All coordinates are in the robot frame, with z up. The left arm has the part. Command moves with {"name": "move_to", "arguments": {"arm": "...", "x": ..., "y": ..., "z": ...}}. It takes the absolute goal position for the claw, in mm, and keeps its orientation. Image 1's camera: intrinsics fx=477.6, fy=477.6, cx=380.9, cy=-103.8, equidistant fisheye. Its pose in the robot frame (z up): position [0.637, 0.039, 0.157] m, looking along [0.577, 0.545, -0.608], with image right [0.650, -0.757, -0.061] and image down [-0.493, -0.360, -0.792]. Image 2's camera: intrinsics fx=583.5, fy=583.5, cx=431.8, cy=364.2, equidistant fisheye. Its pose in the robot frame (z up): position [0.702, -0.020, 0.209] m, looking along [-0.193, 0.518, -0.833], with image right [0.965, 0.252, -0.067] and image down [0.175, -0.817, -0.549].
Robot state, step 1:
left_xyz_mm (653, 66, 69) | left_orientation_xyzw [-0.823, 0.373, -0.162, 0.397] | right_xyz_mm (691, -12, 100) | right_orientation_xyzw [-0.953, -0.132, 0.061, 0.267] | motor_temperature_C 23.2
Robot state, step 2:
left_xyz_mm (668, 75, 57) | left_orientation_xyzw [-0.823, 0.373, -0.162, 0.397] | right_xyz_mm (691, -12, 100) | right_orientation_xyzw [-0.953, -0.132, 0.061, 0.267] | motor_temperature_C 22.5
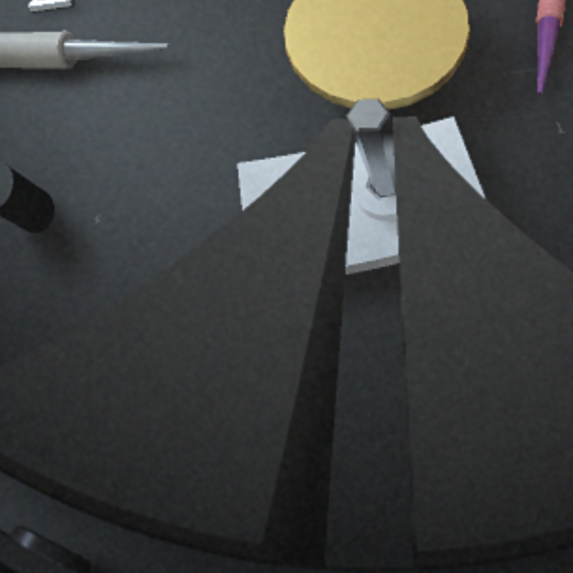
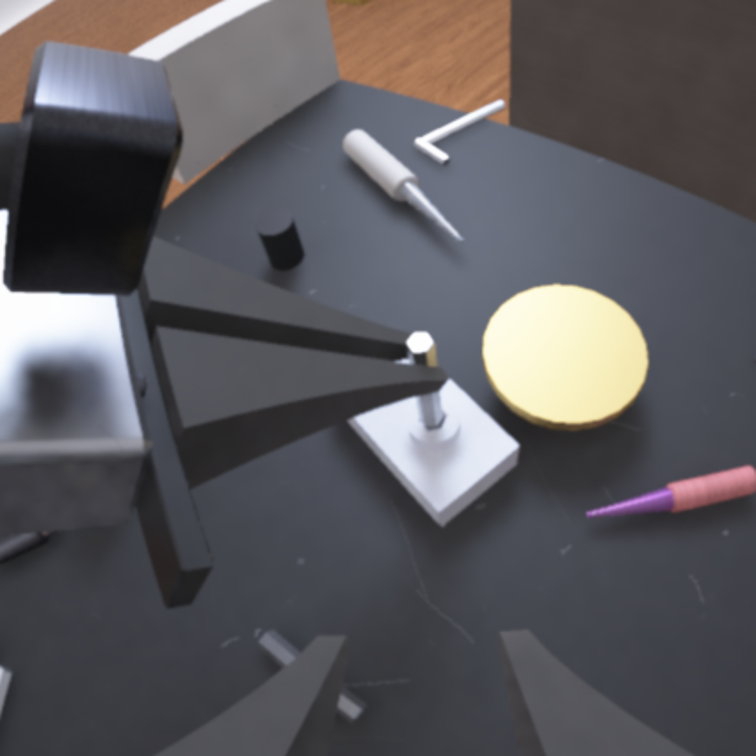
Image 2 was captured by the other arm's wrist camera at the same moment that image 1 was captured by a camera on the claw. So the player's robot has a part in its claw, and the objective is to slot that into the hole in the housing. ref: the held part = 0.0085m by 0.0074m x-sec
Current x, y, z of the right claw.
(691, -12, 100)
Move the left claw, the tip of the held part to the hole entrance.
{"name": "move_to", "arguments": {"arm": "left", "x": 668, "y": 76, "z": 54}}
